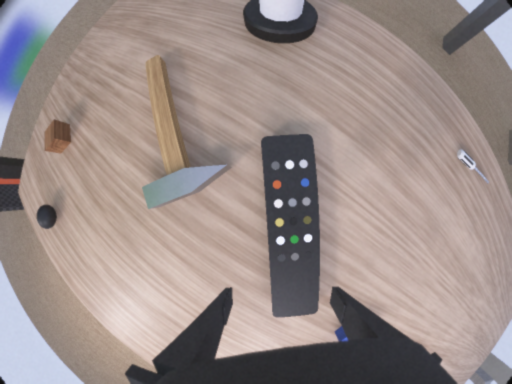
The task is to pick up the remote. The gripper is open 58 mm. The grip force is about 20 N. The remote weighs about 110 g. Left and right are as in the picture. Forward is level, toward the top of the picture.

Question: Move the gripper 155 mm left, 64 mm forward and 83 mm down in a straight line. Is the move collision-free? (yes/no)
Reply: no
